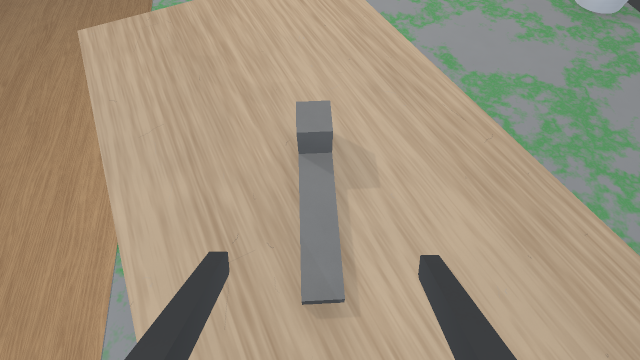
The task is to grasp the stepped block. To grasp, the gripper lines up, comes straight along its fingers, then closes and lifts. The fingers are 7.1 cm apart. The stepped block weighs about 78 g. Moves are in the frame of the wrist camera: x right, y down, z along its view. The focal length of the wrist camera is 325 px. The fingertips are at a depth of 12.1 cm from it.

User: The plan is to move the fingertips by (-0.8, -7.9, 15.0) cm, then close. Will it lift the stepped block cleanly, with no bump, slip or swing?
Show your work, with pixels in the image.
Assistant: Open fingertips: (269, 122) and (354, 122)
Their height above the table: 4.2 cm
Way in: clear.
The fingers overlap it by 0.4 cm from their tips.
Width at the pads: 3.0 cm
Once gripped, the pads press on it about 5° from head-on.
Weight: about 78 g
Center of mass: (316, 173)
The pads can hold that.
Answer: Yes.

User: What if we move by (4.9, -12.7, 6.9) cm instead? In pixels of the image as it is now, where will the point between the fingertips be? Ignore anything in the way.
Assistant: (406, 15)

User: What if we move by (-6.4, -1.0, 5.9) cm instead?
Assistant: (207, 217)

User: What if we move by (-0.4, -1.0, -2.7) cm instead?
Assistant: (311, 252)

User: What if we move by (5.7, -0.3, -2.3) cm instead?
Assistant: (511, 271)
